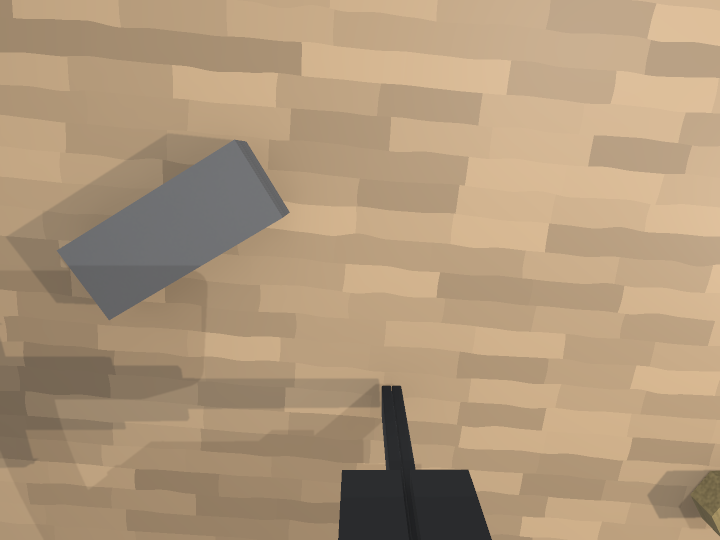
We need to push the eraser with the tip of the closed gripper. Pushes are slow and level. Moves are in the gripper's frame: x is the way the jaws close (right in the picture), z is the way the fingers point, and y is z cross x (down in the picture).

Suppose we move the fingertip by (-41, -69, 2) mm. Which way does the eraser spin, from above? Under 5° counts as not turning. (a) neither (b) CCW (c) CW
b

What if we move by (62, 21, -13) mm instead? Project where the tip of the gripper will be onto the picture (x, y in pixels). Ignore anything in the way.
(593, 483)
